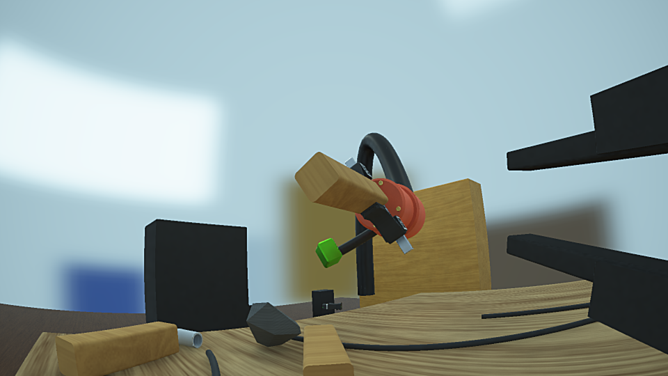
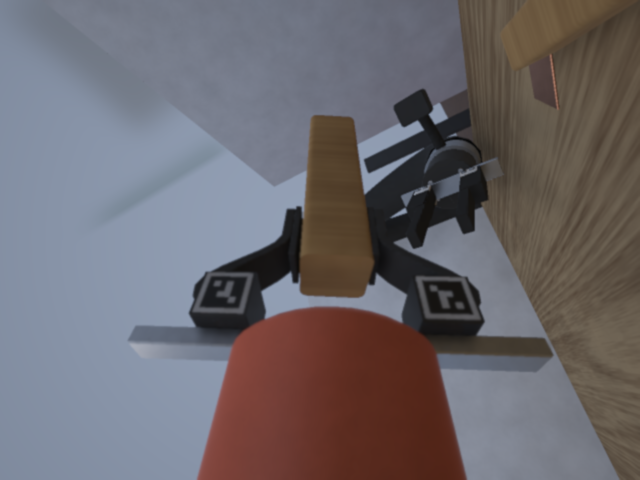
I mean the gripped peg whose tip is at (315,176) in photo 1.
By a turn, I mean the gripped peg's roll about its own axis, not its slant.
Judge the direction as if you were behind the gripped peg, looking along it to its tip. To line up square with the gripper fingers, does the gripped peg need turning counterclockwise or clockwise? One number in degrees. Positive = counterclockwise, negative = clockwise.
5
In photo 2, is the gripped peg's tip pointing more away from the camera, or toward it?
Away
